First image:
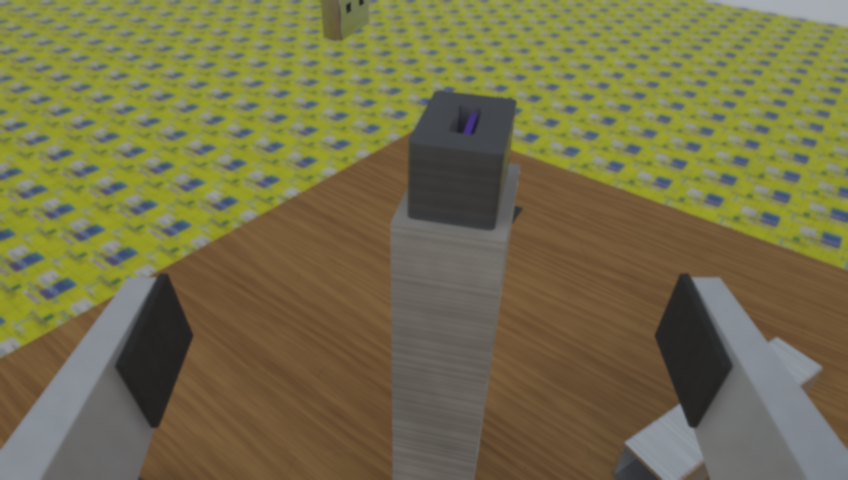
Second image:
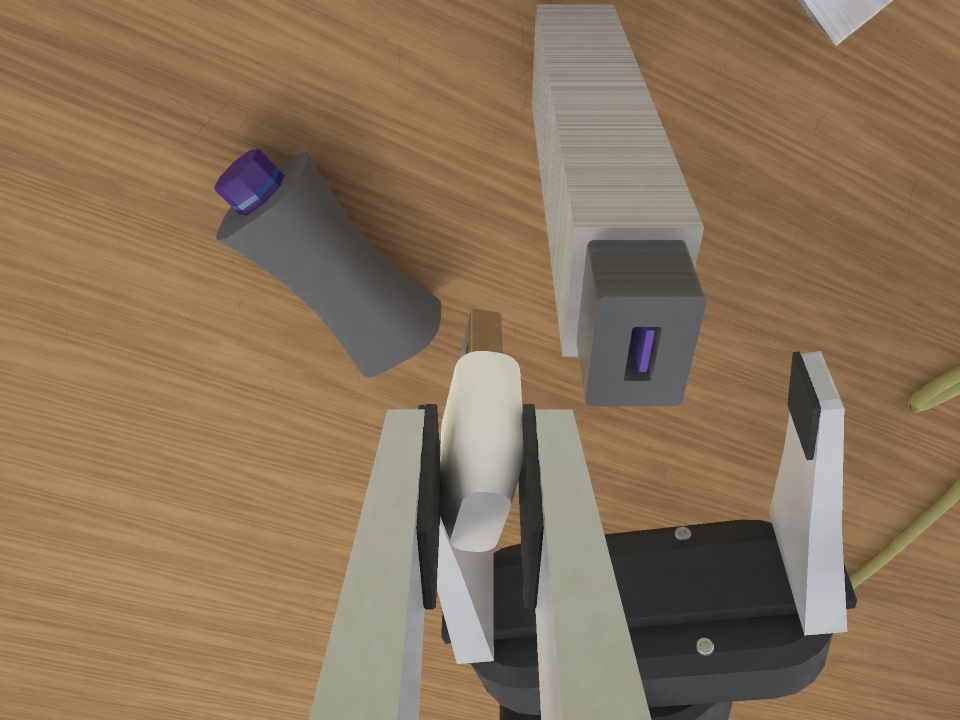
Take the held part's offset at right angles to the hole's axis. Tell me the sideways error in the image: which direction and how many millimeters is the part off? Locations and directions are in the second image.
Left, 25.7 mm

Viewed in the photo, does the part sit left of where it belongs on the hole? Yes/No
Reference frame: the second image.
Yes

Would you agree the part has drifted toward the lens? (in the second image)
Yes

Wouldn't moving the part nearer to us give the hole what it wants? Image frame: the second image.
No

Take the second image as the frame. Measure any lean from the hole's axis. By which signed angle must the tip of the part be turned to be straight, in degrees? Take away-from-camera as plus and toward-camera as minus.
+2°

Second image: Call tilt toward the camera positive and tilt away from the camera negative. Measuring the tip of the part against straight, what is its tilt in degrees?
+2°

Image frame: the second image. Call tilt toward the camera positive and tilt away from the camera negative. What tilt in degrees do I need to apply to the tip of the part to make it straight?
-2°

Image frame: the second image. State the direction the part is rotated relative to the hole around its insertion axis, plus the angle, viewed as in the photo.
clockwise, 11°

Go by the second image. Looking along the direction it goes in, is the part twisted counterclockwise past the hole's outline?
No.

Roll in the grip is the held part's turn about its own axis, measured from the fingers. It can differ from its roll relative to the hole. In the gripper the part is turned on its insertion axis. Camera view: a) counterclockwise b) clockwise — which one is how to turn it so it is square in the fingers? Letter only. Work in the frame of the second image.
a

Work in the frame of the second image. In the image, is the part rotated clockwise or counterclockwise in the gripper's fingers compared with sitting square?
clockwise

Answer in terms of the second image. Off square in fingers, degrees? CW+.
+11°
